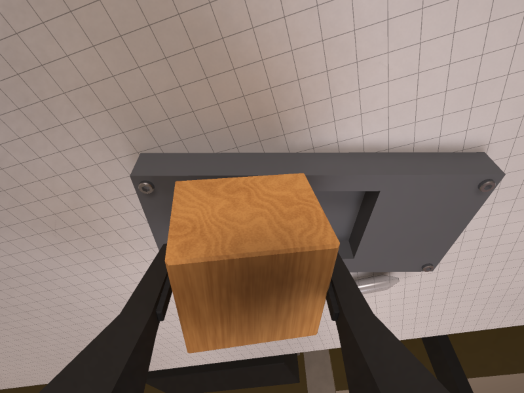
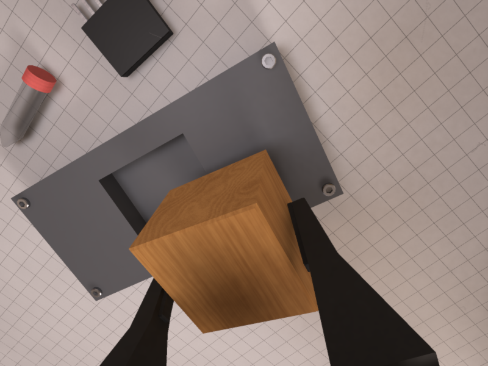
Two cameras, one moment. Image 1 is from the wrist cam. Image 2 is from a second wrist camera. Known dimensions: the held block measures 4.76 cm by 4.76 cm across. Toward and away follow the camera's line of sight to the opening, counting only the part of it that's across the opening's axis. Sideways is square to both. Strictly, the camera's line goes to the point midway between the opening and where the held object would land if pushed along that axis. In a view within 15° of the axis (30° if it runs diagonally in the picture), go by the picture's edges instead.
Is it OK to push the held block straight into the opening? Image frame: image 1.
Not yet. Tilt the held block's back end 9 degrees to the left and 7 degrees away from the viewer, pivoting on its leading end. Shift the held block 32.0 mm to the right and 21.2 mm away from the viewer. Then guide it straight in.
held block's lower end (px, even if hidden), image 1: [242, 223]
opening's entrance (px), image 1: [313, 229]
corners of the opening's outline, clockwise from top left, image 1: [262, 191], [380, 191], [353, 258], [261, 259]
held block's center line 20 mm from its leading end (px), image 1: [248, 259]
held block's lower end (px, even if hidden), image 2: [241, 212]
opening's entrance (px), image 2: [167, 201]
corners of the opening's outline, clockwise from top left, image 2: [98, 180], [182, 133], [235, 222], [154, 259]
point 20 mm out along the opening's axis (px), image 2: [152, 219]
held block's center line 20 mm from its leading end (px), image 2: [233, 242]
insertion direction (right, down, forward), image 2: [0.08, -0.33, 0.94]
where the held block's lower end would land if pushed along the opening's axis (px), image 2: [243, 203]
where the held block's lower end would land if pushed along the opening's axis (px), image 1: [243, 204]
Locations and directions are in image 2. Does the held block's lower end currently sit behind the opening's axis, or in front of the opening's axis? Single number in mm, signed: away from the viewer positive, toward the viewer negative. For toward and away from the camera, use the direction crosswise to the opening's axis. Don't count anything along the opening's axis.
-18.5
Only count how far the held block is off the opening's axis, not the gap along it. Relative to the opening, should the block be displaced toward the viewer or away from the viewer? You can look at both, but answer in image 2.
Away from the viewer
